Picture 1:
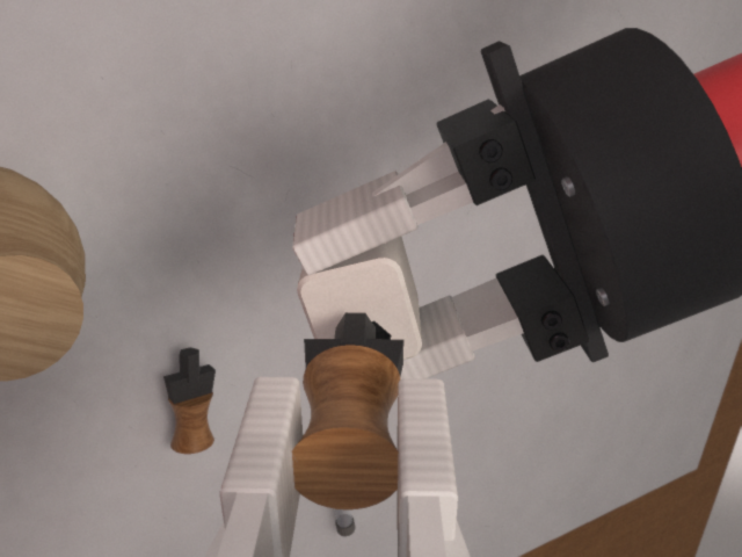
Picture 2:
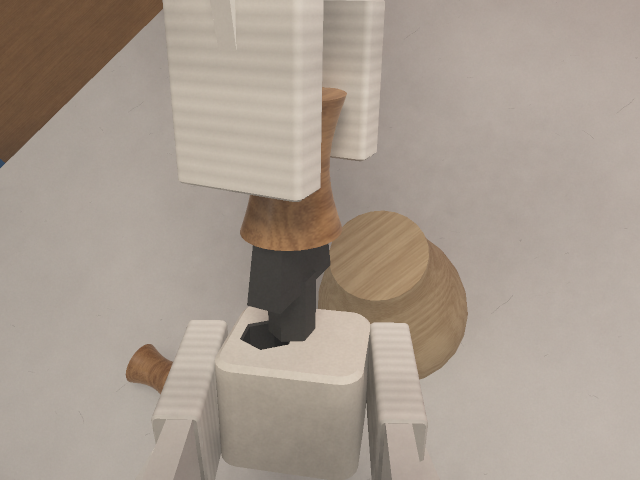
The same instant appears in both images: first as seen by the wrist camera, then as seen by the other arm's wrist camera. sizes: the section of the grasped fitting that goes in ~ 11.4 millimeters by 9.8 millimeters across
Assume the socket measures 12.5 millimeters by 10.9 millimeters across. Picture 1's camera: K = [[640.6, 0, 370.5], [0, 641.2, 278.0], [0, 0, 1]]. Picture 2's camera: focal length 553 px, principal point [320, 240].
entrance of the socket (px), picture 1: [368, 340]
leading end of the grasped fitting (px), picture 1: [355, 326]
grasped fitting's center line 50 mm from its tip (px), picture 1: [347, 449]
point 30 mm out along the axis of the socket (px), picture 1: [364, 407]
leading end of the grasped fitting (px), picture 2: [292, 330]
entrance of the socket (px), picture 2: [267, 333]
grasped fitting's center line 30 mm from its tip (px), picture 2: [291, 214]
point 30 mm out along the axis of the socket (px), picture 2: [265, 216]
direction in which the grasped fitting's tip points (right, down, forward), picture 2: [-0.02, 0.92, 0.40]
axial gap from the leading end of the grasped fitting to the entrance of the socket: 0.2 mm
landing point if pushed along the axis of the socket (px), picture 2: [292, 331]
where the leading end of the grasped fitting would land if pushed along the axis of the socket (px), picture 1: [355, 326]
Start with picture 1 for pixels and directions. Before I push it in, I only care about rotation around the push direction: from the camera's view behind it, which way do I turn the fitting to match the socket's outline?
Counterclockwise
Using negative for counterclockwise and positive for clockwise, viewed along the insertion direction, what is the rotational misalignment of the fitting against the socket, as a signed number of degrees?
+15.3°
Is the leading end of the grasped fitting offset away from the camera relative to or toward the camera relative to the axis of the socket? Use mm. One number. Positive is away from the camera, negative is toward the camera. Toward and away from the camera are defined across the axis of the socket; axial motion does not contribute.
-4.4
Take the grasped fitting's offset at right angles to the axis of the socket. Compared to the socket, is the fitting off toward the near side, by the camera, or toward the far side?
Toward the near side, 4.4 mm.
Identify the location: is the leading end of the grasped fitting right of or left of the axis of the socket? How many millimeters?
left, 3.9 mm
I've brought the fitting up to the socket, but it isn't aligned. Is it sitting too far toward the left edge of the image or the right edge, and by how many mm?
The left edge, 3.9 mm
